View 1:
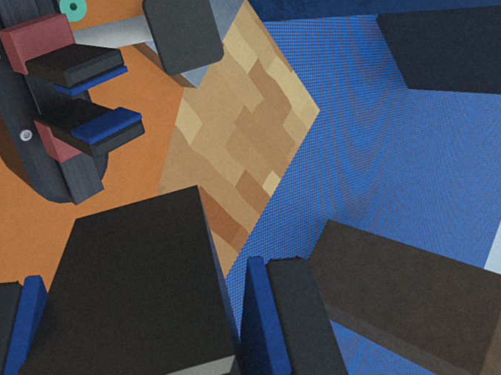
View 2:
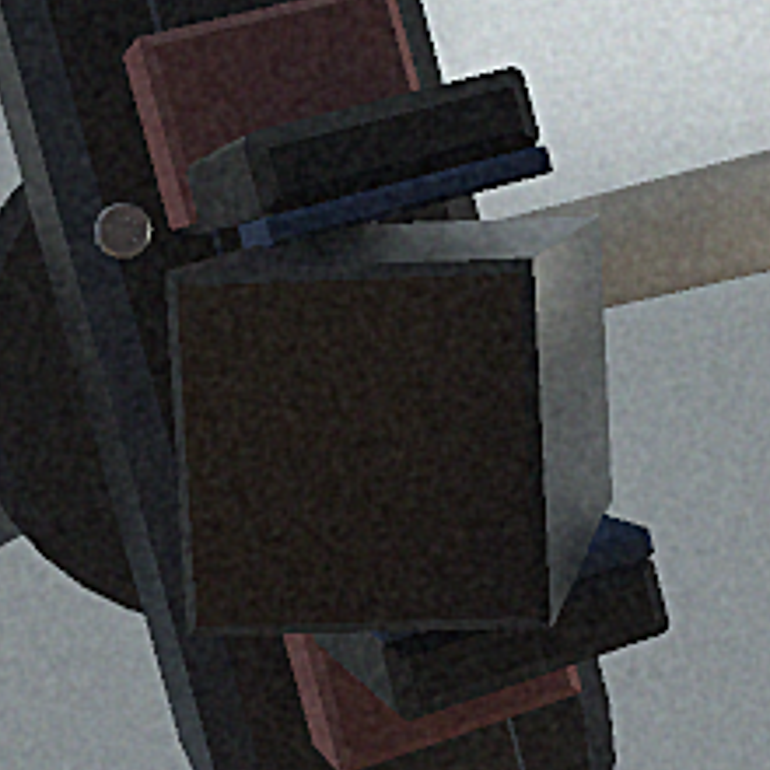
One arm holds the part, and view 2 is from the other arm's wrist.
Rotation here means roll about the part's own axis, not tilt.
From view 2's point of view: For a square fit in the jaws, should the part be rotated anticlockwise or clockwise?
anticlockwise

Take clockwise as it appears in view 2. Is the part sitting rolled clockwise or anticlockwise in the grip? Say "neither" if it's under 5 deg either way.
clockwise

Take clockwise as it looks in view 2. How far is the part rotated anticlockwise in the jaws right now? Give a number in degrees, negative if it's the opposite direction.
-12
